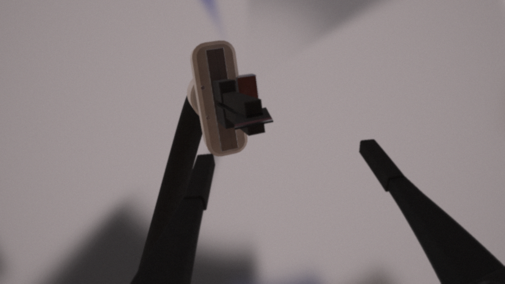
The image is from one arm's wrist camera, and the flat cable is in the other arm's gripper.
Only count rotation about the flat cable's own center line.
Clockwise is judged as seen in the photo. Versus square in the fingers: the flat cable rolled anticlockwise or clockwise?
anticlockwise
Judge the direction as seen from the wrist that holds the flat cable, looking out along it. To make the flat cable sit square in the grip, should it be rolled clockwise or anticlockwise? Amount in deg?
anticlockwise, 4°
